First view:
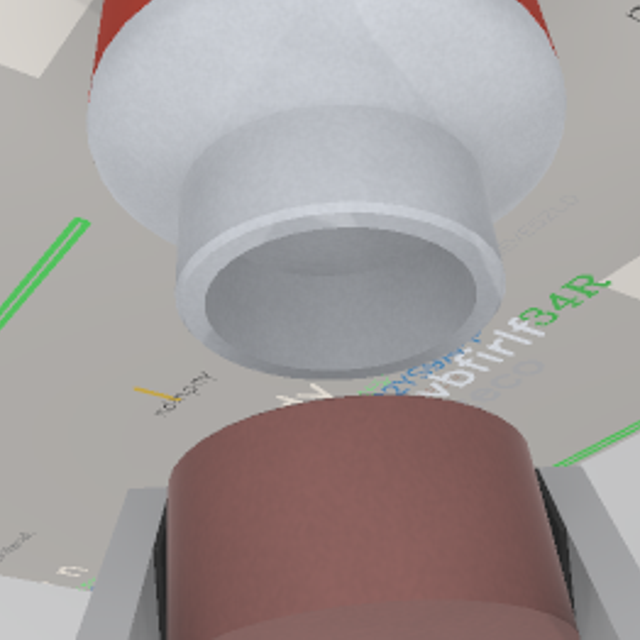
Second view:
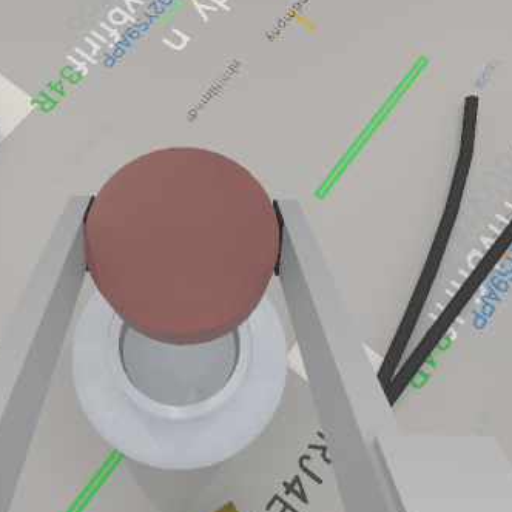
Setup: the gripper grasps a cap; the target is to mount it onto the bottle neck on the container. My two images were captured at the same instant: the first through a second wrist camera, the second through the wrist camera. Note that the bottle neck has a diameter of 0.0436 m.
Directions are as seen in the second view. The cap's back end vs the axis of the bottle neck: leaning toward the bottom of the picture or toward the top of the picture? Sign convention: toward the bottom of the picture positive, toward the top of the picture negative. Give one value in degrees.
0
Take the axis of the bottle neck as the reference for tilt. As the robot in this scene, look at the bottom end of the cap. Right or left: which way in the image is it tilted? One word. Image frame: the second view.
right
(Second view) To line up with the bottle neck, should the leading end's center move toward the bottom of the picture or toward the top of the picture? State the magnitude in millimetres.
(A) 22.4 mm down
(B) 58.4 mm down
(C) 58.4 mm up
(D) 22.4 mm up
A
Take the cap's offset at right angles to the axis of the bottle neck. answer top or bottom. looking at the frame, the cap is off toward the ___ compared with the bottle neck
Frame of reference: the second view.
top
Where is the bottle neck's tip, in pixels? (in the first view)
(340, 305)
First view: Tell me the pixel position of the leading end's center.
(348, 478)
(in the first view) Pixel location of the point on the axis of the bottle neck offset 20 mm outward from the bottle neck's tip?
(354, 467)
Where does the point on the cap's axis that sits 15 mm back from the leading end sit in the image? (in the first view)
(365, 607)
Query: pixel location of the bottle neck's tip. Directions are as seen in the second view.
(179, 343)
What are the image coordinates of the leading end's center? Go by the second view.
(184, 258)
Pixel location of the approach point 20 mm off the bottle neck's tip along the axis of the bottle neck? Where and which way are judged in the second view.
(179, 333)
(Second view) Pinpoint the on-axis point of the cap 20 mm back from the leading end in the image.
(181, 237)
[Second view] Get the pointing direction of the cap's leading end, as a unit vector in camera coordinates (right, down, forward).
[0.05, 0.30, 0.95]
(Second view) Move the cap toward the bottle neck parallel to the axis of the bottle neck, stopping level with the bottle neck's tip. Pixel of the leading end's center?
(183, 269)
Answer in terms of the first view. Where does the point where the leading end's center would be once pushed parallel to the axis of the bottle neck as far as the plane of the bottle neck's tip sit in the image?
(340, 385)
